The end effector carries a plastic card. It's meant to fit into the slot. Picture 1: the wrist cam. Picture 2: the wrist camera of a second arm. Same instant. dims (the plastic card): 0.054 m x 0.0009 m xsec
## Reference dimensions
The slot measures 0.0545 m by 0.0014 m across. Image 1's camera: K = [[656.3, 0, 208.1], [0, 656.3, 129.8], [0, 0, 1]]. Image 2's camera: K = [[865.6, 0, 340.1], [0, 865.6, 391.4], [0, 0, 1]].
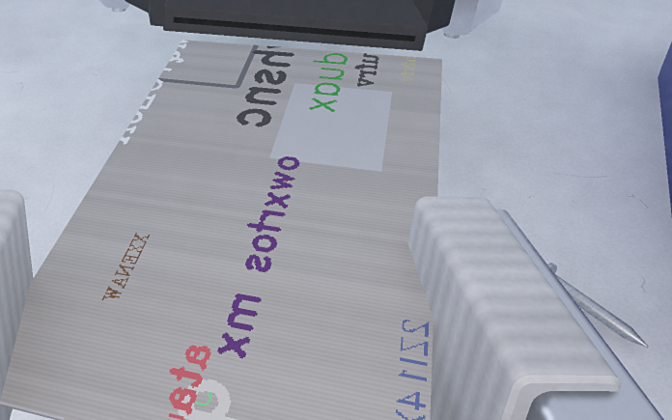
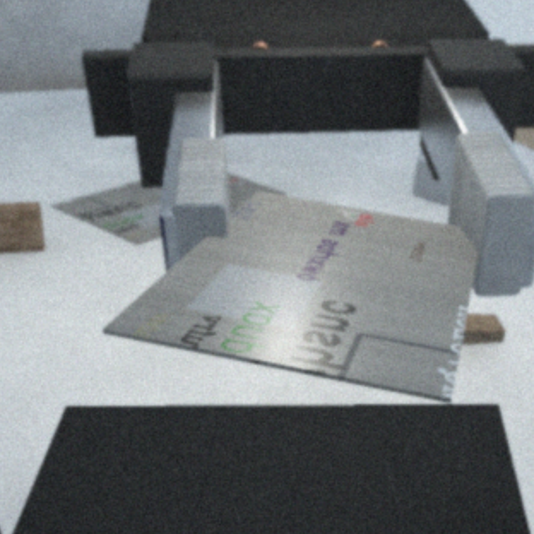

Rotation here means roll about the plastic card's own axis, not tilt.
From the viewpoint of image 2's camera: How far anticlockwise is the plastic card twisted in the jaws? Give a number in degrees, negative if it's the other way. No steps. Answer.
-7.1

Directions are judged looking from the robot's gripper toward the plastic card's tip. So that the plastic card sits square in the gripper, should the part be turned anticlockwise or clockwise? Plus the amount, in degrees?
7.1 degrees clockwise

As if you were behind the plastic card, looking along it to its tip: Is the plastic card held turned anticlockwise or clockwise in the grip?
anticlockwise

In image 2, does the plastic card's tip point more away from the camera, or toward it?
toward

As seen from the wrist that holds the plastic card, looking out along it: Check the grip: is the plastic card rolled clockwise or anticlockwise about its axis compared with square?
anticlockwise
